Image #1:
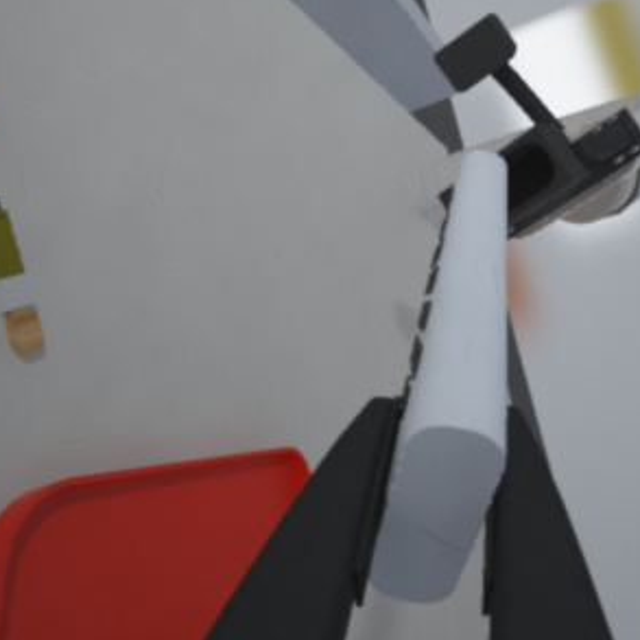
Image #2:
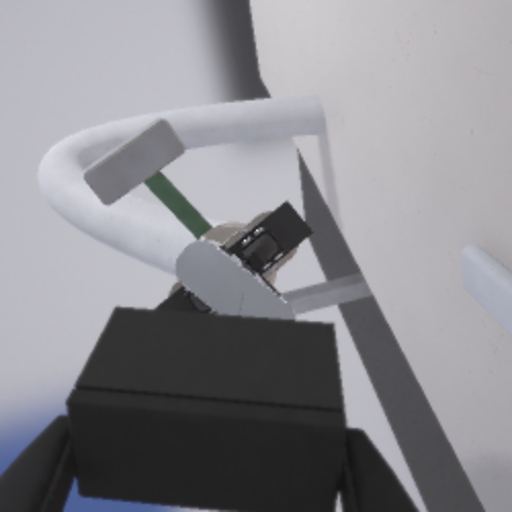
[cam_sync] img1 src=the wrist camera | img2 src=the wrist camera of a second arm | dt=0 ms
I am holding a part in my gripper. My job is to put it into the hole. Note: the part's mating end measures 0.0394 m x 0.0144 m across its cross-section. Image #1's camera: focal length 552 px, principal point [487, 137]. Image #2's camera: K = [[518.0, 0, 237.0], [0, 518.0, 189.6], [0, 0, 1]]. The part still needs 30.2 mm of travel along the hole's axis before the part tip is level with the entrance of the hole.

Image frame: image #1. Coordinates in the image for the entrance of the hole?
[501, 188]

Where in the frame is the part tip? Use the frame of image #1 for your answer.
[471, 207]

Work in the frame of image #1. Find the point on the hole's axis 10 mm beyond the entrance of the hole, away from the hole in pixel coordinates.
[490, 191]

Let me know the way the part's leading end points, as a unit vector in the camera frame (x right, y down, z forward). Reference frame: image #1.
[0.03, -0.36, 0.93]

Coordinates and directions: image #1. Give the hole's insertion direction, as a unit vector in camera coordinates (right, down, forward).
[0.39, -0.01, 0.92]

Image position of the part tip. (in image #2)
[235, 294]

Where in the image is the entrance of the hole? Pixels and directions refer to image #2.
[222, 355]

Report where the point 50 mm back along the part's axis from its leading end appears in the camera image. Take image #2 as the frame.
[234, 281]

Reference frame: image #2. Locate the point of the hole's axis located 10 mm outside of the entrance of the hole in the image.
[227, 328]

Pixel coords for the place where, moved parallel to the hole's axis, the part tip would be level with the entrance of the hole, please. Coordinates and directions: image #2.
[222, 368]

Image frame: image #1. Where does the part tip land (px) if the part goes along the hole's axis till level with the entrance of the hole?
[506, 196]

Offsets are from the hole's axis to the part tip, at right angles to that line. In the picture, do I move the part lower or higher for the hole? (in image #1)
Move it higher in the picture.

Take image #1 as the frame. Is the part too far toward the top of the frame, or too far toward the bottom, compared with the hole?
Too far toward the bottom

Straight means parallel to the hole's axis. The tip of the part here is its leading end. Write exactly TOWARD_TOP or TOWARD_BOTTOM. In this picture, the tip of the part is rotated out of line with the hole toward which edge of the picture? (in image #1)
TOWARD_TOP

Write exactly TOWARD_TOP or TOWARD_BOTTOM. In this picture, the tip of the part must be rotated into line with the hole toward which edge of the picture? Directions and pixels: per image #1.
TOWARD_BOTTOM

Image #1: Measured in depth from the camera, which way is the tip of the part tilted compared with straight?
Away from the camera

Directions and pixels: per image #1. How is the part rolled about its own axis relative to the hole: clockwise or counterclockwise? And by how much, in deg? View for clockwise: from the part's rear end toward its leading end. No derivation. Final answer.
Counterclockwise, 36°

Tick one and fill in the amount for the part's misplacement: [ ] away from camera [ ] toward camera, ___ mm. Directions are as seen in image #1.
Toward camera, 1.0 mm

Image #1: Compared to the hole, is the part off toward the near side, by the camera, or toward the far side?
Toward the near side, 1.0 mm.

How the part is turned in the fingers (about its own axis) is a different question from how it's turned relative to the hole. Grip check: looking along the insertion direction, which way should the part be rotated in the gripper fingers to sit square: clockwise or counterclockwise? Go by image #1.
Counterclockwise

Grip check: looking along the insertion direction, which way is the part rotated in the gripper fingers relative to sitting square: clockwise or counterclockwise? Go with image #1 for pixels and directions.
Clockwise
